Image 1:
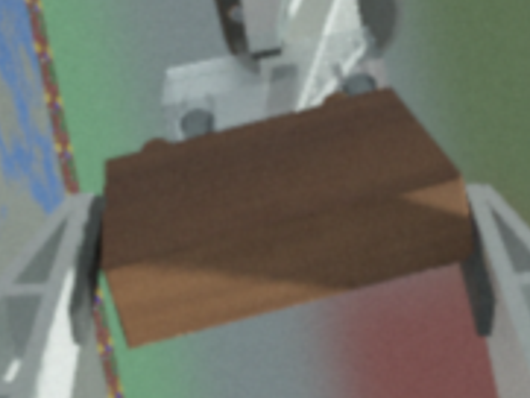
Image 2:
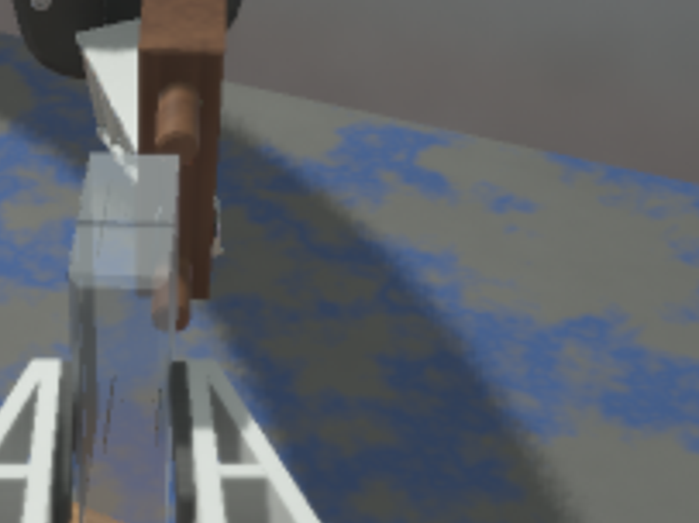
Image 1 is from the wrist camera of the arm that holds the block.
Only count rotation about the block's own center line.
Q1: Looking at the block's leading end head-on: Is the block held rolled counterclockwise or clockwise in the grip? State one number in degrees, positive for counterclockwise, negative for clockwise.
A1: -11

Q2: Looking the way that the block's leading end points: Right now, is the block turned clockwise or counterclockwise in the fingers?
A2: Counterclockwise

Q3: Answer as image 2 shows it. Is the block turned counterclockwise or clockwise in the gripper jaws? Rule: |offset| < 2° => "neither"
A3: Clockwise
